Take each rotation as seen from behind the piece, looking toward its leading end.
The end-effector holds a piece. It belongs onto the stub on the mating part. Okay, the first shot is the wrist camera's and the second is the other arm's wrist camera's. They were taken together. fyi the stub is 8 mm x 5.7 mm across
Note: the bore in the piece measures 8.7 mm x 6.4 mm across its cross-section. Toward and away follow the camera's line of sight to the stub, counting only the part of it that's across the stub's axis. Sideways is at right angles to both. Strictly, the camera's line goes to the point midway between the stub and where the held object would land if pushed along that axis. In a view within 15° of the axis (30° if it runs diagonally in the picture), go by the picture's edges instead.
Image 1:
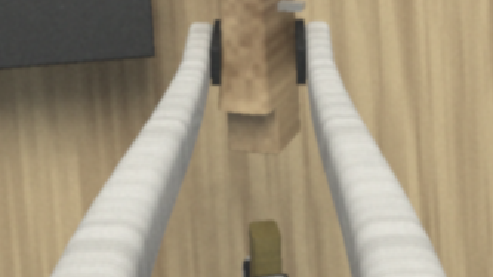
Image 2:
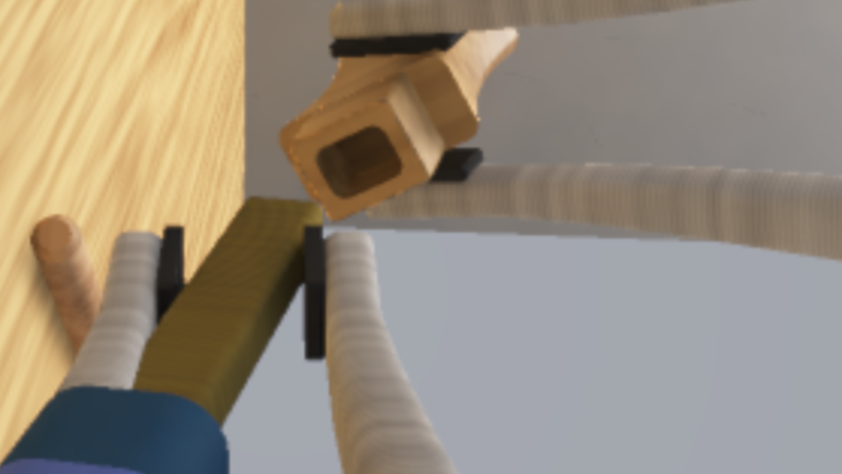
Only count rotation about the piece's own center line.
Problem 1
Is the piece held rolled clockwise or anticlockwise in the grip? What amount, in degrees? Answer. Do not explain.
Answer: clockwise, 21°
